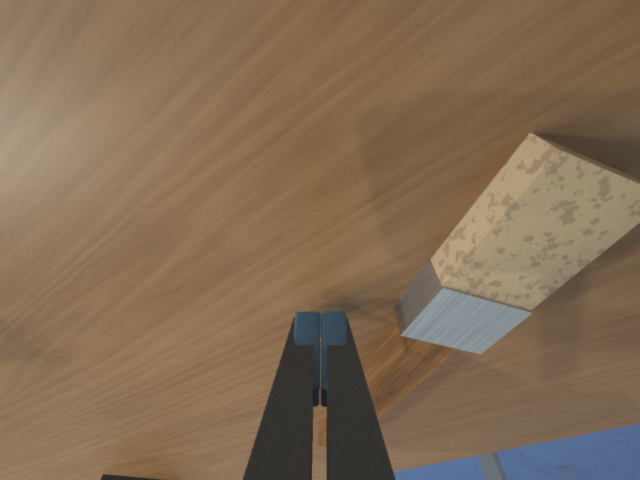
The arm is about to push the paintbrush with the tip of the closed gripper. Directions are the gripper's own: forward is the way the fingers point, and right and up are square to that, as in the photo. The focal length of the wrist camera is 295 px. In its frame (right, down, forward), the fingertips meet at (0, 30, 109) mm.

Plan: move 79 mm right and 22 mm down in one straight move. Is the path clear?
No
